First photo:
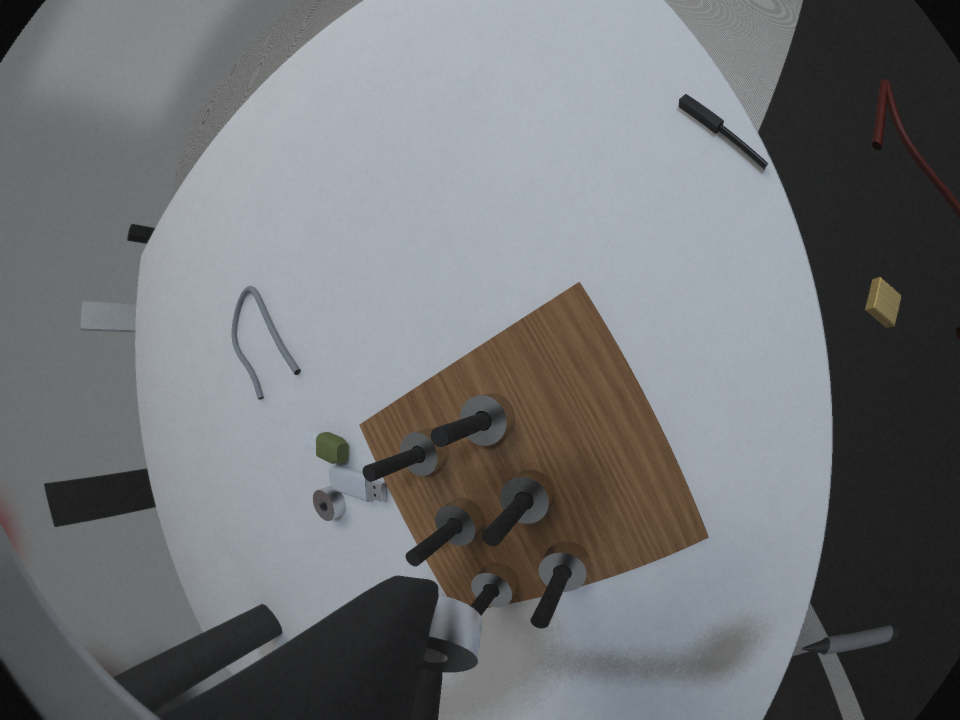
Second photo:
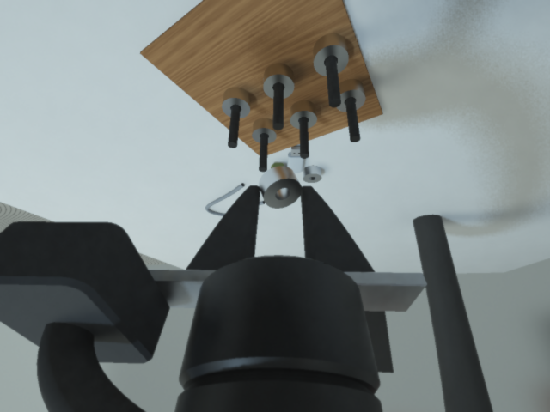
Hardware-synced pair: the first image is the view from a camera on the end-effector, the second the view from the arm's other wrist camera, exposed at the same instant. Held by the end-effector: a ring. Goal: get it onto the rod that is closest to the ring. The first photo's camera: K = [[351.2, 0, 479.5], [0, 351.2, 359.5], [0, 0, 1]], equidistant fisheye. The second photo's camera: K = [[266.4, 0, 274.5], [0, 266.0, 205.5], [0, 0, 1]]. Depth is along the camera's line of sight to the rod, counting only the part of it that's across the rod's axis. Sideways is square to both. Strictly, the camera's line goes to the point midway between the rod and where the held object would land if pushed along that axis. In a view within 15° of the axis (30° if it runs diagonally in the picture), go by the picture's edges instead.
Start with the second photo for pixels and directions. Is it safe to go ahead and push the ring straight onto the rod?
No. Tilt the ring's tail end 17 deg left and 20 deg away from the camera, pivoting on its leading end. Shift the ring 5.0 mm away from the camera. Then slide it straight on.
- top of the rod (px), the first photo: [491, 537]
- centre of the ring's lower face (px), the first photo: [436, 616]
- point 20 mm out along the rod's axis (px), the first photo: [466, 563]
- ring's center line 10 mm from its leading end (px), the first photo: [429, 648]
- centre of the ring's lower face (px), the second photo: [277, 181]
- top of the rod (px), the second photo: [278, 126]
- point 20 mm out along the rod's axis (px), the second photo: [277, 150]
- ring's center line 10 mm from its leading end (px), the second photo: [282, 191]
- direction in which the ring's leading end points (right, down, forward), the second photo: [-0.28, -0.69, 0.66]
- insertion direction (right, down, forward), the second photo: [0.02, -0.91, 0.41]
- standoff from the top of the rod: 46.9 mm
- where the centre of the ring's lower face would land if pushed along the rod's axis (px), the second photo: [277, 121]
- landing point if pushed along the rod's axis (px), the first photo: [504, 540]
